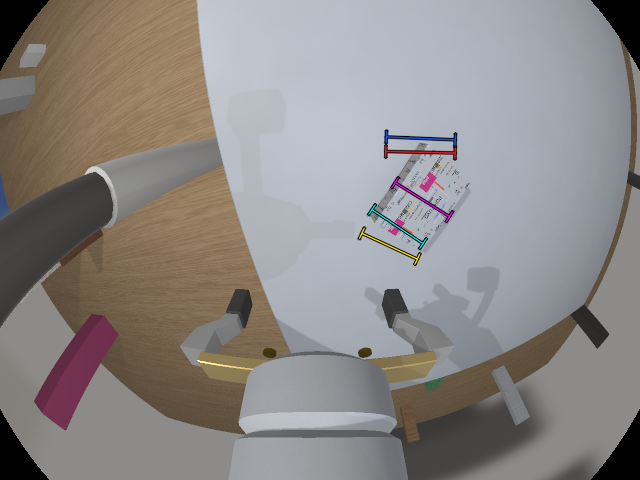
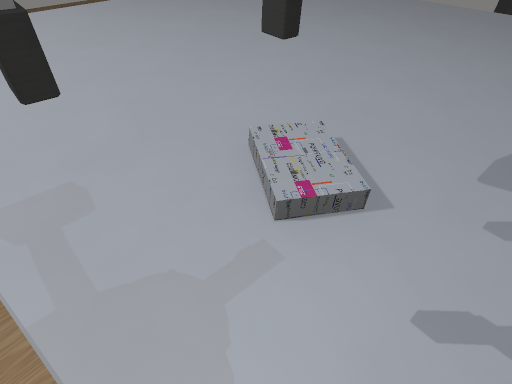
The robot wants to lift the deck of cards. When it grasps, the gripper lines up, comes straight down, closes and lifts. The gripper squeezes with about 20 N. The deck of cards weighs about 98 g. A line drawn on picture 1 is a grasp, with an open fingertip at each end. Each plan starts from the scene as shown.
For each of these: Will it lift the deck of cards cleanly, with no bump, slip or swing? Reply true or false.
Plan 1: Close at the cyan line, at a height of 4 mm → true
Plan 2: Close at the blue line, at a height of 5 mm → false
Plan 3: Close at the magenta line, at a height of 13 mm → true
